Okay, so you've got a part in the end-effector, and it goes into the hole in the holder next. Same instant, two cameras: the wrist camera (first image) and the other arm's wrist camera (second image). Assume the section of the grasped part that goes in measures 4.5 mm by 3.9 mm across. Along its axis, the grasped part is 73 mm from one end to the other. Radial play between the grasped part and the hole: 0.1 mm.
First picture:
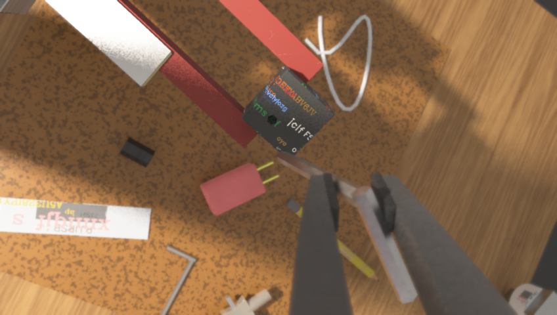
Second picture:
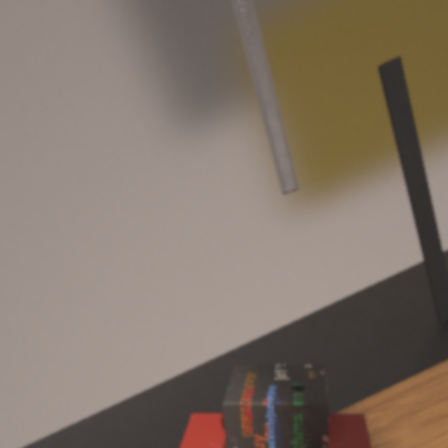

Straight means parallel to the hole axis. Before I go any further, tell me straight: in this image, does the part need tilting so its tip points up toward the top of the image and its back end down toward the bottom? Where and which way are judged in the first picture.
Yes
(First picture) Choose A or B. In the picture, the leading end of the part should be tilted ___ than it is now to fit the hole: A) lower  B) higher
B
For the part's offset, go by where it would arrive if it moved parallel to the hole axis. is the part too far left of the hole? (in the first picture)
no
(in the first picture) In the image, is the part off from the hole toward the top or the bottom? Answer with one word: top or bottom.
bottom
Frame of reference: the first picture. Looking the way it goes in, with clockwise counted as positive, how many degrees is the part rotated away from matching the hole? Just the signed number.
+22
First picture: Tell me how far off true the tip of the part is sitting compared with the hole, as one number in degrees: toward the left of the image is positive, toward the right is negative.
13°
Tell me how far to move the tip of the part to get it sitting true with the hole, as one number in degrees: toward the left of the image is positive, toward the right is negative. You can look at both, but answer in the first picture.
-13°
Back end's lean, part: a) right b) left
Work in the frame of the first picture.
a
